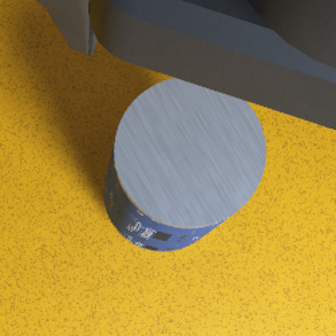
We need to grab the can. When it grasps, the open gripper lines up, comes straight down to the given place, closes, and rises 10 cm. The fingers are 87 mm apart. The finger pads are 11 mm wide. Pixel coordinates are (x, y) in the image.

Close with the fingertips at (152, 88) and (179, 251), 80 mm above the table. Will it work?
Yes.
